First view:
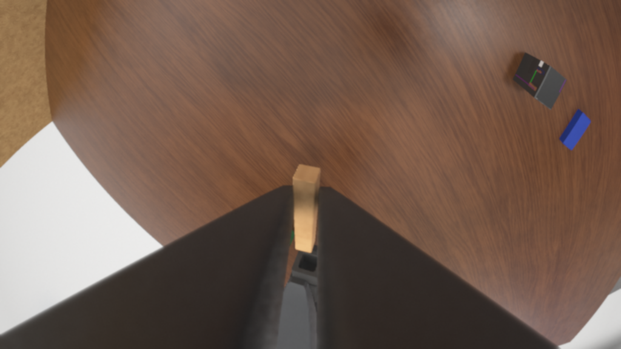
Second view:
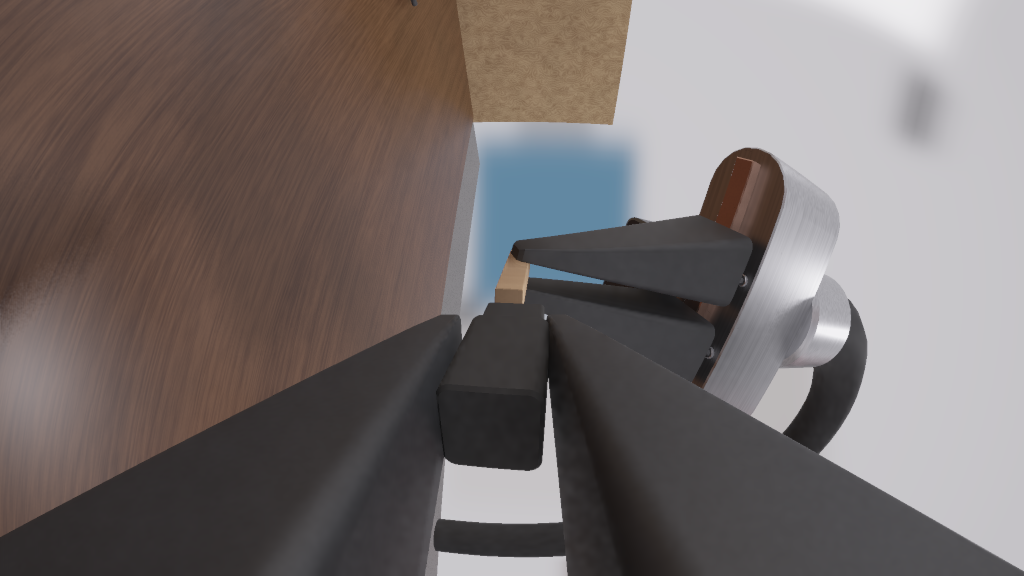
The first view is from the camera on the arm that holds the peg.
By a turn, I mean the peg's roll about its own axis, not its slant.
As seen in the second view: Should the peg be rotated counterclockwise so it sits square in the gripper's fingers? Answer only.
No

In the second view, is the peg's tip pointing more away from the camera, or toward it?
Toward
